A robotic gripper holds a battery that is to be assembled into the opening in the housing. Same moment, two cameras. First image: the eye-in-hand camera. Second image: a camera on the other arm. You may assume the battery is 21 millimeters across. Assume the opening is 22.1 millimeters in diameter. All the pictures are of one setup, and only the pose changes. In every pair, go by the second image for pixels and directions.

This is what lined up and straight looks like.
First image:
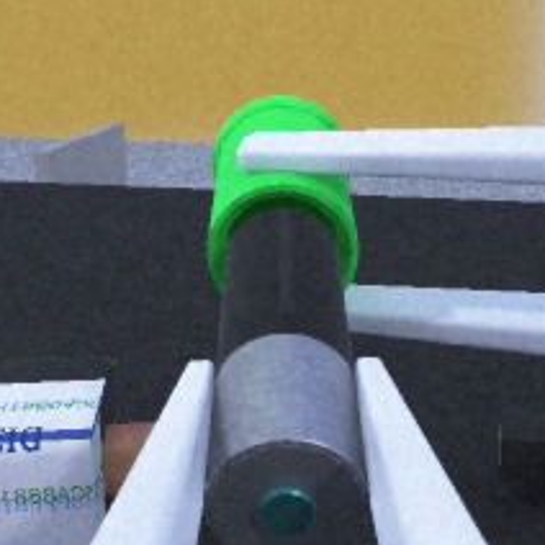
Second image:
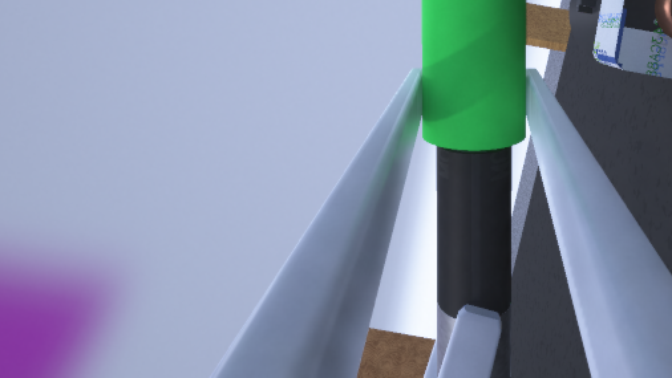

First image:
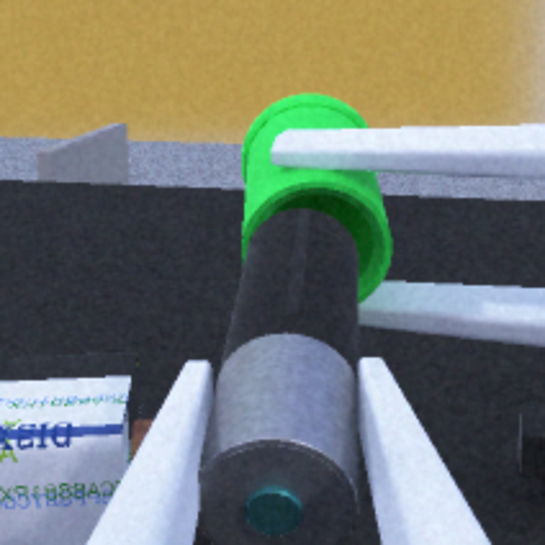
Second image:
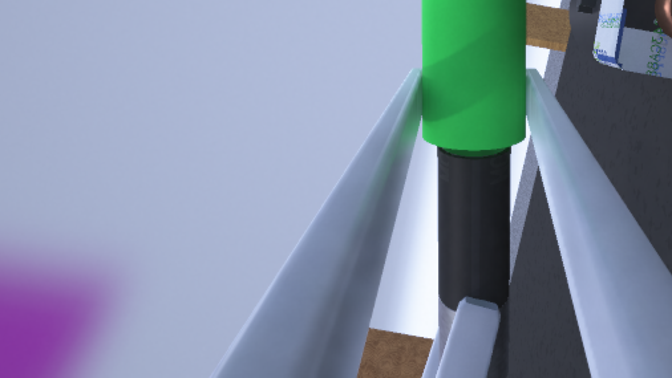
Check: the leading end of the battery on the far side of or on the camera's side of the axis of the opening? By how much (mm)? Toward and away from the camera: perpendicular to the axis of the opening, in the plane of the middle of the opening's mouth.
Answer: Far side, 2.8 mm
